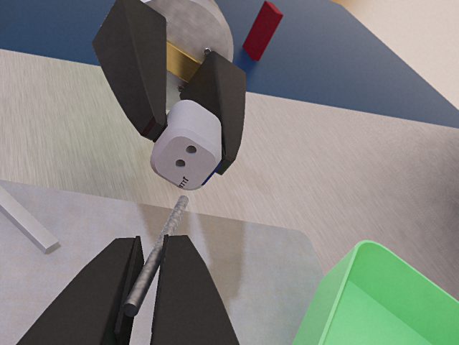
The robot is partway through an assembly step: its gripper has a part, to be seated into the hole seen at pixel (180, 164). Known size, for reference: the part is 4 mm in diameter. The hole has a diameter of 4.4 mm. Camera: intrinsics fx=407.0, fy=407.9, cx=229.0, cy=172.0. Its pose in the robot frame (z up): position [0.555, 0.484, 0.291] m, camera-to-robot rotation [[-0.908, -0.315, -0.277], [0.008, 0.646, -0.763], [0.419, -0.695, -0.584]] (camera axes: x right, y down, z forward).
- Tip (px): (183, 200)
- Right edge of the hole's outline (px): (185, 164)
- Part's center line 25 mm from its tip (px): (167, 232)
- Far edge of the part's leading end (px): (182, 204)
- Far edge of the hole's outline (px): (179, 168)
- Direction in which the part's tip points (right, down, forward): [0.10, -0.36, 0.93]
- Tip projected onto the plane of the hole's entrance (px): (187, 170)

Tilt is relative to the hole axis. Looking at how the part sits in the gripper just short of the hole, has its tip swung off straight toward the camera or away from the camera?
Its tip has swung 8° away from the camera.

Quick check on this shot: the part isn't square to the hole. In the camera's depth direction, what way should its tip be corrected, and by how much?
Toward the camera, 8°

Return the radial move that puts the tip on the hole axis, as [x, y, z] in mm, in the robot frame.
[3.9, -0.5, 1.6]

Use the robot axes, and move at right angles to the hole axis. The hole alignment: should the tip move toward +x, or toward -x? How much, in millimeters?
3.9 mm +x

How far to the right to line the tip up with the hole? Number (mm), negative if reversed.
-3.4

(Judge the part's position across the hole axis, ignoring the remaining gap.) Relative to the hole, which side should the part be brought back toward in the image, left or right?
Left

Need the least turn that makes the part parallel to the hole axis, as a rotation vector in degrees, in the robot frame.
[-6, -1, 10]

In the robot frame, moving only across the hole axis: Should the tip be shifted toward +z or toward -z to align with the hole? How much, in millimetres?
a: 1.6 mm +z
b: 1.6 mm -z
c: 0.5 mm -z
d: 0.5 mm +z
a

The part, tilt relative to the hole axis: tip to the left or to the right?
Right

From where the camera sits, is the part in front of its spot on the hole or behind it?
behind

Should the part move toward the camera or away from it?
toward
